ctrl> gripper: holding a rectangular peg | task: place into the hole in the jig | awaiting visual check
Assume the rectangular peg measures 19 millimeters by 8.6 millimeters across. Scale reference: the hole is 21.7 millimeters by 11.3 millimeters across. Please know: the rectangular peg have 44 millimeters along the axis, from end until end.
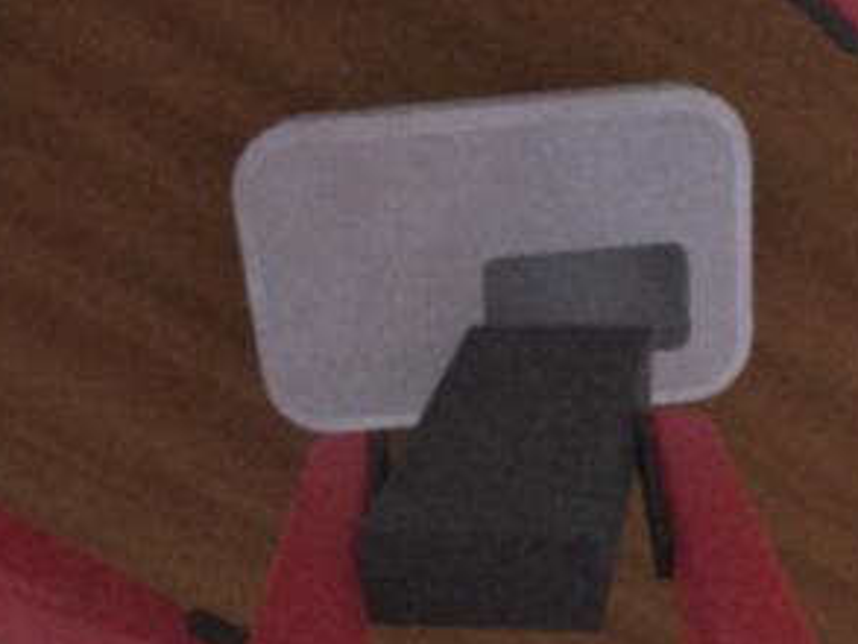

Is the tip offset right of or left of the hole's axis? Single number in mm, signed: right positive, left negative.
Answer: -3
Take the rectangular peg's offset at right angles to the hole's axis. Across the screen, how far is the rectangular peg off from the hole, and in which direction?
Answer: 3 mm to the left
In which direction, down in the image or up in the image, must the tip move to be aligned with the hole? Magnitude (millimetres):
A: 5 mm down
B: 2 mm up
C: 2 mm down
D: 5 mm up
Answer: D
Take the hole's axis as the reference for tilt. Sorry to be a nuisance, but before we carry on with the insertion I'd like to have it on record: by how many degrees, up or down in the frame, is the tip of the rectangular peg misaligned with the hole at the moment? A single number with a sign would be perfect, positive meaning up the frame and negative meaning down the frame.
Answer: +8.2°
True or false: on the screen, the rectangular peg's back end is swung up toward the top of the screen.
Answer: False
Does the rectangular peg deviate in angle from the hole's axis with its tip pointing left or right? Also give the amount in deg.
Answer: Right, 11.2°
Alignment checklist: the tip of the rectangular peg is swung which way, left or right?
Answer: right
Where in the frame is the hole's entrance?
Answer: (586, 304)
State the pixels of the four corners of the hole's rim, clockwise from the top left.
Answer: (478, 259), (688, 240), (691, 348), (488, 366)
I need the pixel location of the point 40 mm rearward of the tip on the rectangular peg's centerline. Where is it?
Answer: (487, 559)
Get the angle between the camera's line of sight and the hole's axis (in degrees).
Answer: 12.9°
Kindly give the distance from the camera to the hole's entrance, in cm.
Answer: 14.7 cm
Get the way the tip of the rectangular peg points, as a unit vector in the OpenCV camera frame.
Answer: [0.17, -0.55, 0.82]
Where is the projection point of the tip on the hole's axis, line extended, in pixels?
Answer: (589, 312)
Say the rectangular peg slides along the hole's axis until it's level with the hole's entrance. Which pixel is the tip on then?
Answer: (558, 355)
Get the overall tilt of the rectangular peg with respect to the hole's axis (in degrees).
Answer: 13.9°
